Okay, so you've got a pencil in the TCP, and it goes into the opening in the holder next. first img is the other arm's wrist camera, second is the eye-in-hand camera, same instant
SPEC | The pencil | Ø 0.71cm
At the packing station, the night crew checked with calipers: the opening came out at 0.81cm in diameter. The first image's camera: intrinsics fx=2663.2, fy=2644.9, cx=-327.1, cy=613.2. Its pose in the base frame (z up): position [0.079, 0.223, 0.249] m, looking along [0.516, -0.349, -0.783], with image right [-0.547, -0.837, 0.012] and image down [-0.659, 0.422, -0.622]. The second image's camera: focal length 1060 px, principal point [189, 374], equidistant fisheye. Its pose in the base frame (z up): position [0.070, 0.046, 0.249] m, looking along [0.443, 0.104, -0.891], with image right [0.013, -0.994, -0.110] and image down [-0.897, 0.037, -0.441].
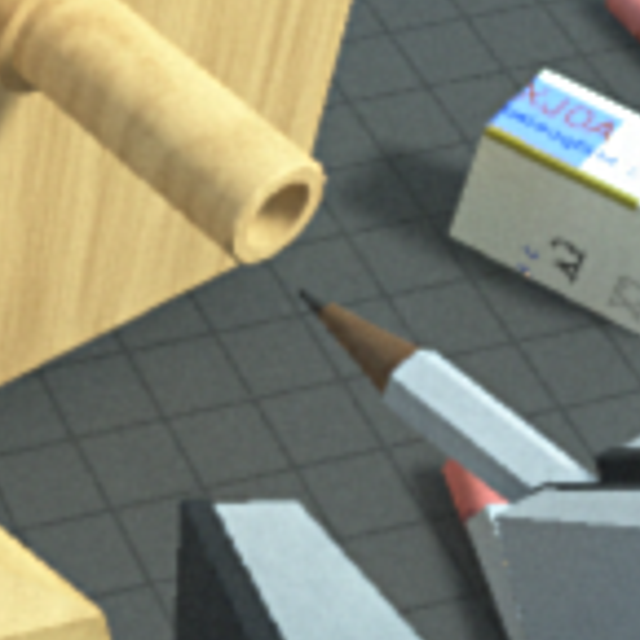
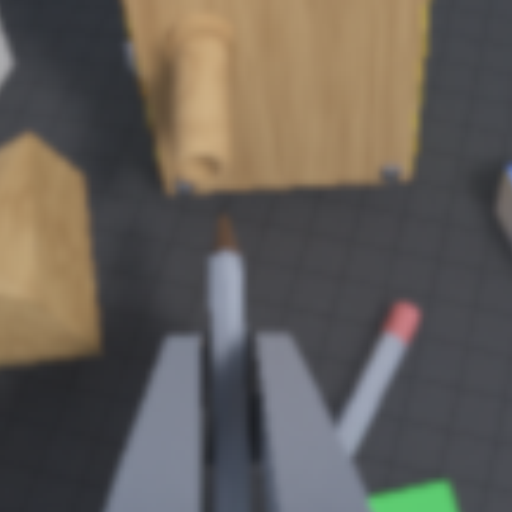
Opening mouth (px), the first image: [278, 214]
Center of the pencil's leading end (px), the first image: [300, 291]
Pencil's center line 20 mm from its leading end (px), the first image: [442, 404]
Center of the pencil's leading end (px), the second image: [223, 204]
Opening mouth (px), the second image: [201, 168]
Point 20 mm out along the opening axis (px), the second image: [202, 246]
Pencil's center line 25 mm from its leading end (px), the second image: [226, 299]
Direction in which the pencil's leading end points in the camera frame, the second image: [-0.01, -0.88, 0.48]
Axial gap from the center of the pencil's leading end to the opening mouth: 2.2 mm
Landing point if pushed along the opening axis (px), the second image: [223, 196]
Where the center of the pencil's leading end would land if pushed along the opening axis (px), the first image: [285, 278]
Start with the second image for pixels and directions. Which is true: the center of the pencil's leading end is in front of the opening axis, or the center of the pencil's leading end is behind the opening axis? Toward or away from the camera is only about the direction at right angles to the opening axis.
Behind
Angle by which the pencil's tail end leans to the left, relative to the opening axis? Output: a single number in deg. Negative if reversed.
0
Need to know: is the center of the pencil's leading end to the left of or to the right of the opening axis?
Right
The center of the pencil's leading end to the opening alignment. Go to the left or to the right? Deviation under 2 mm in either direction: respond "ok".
Left
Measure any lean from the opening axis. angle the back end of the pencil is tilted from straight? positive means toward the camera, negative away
+2°
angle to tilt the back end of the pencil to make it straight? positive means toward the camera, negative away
-2°
